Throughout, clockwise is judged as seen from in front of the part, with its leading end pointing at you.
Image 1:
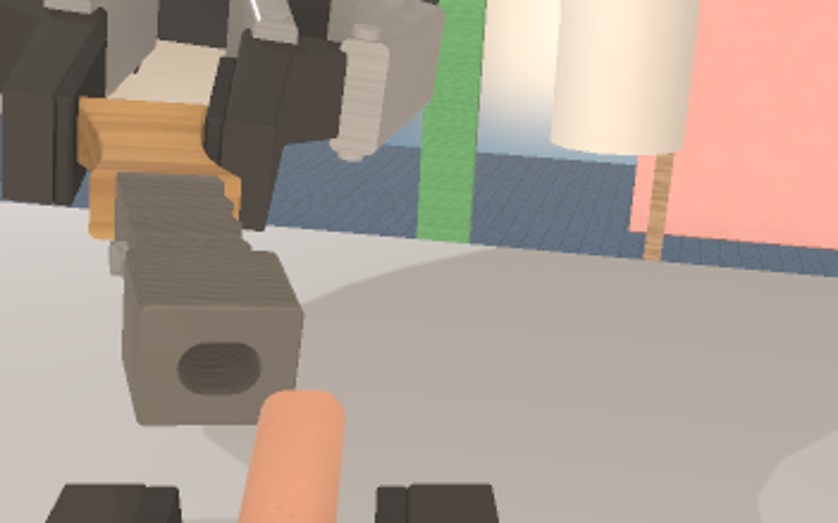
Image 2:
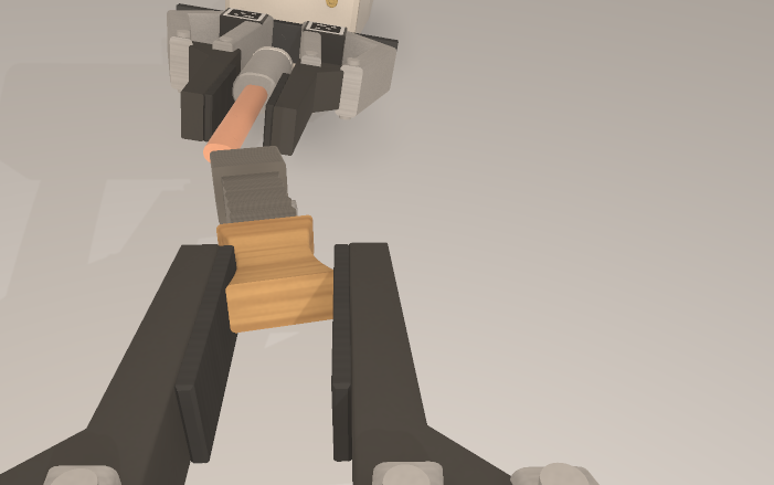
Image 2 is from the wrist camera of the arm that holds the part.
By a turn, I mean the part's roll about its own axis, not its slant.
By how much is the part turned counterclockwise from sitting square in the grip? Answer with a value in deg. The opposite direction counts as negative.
0

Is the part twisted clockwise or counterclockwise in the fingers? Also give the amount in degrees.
0°

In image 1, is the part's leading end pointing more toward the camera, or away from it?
toward
